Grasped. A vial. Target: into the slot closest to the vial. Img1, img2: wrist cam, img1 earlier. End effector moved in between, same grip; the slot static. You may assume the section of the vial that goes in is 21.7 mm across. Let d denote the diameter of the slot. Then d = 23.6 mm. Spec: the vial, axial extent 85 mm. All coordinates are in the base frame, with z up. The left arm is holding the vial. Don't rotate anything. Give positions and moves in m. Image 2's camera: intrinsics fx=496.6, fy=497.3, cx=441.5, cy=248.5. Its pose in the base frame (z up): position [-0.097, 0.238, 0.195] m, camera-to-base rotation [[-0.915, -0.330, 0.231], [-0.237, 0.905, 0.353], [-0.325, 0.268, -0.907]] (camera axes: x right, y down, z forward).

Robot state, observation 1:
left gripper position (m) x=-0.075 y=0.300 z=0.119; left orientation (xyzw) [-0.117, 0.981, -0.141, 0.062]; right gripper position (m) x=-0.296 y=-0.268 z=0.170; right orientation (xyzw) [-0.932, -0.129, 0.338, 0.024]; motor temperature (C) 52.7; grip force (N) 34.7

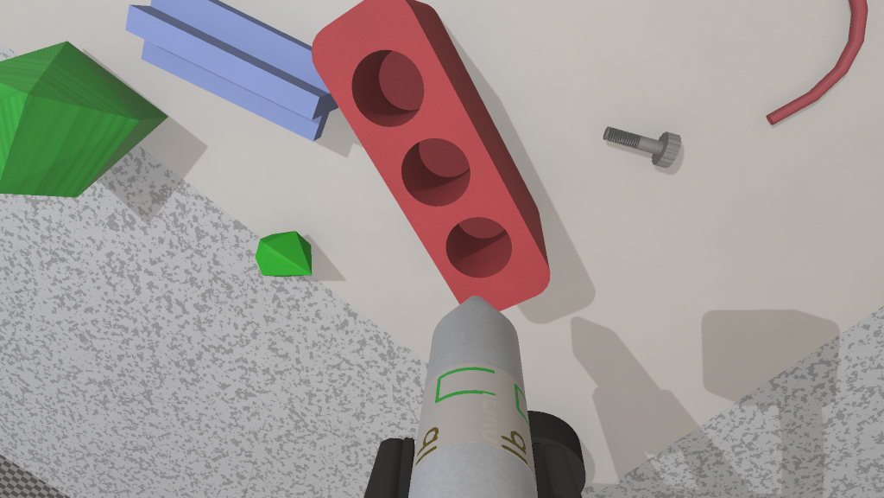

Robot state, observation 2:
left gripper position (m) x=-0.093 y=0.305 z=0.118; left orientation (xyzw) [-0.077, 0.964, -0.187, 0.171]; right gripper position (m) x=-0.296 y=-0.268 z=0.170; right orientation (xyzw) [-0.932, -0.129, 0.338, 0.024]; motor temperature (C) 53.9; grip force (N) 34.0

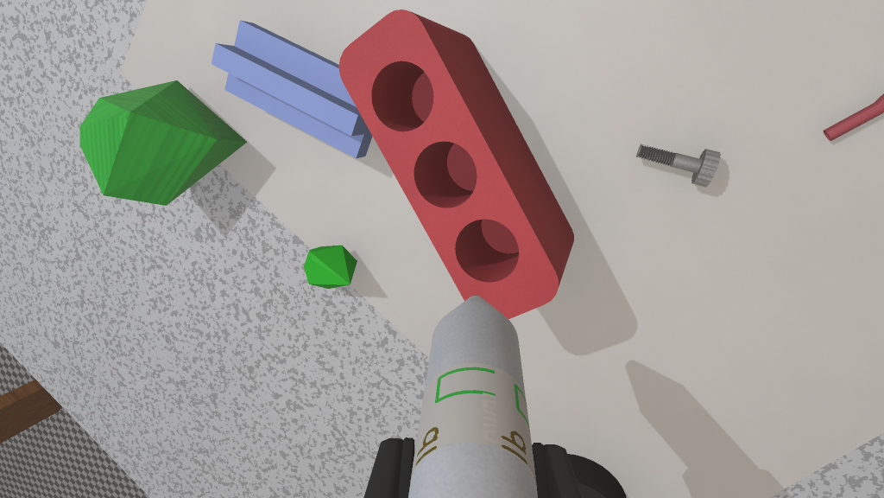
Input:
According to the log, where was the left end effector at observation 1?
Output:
x=-0.075 y=0.300 z=0.119
